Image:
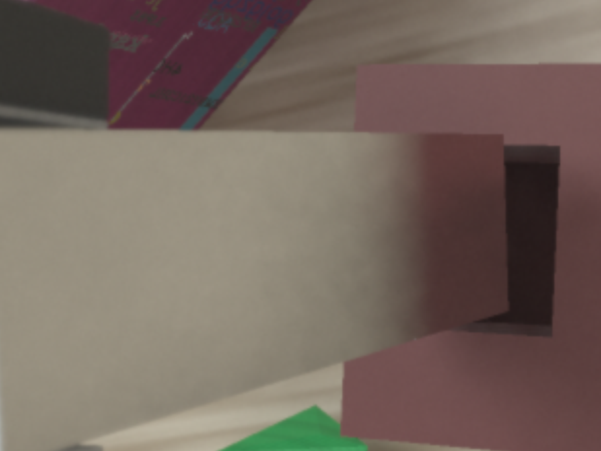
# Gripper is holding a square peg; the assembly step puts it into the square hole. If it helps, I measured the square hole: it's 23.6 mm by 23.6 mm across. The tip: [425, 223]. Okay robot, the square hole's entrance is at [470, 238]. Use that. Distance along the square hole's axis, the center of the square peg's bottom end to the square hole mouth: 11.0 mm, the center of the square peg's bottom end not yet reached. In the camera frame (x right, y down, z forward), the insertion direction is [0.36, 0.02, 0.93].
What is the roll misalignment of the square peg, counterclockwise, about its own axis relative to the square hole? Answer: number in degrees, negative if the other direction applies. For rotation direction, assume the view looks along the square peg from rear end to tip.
2
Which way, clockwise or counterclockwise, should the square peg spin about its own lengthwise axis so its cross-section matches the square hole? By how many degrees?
2° clockwise
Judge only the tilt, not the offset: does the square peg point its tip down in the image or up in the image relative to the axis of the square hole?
up
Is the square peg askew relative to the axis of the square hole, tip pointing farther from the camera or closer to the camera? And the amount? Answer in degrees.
6° farther
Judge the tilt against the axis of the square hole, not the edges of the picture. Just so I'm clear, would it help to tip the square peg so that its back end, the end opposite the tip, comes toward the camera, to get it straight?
No
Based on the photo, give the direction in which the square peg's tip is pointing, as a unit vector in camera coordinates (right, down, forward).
[0.28, -0.08, 0.96]
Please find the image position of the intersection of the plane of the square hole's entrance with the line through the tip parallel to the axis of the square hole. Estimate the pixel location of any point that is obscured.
[467, 227]
